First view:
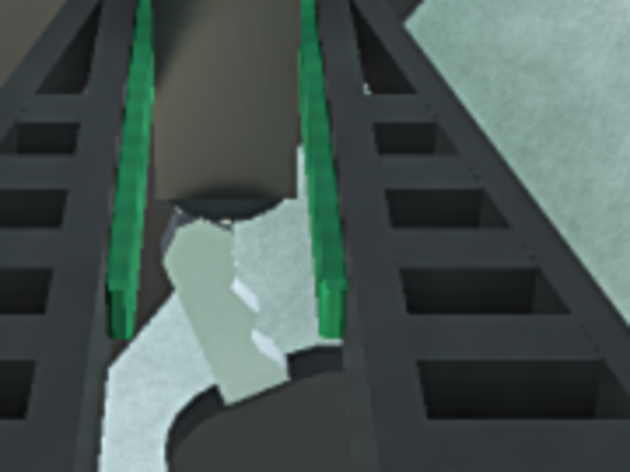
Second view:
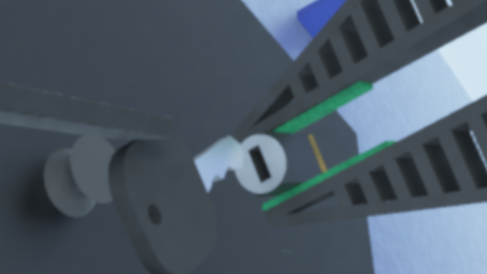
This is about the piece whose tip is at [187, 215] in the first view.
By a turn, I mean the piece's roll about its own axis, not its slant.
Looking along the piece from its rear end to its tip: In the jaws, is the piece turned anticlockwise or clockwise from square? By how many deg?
anticlockwise, 15.9°
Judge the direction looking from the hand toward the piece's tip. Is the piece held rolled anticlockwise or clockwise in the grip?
anticlockwise
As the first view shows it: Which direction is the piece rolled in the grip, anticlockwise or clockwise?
clockwise
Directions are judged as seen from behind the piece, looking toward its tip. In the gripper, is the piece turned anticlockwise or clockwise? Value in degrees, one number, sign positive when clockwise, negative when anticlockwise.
-15.9
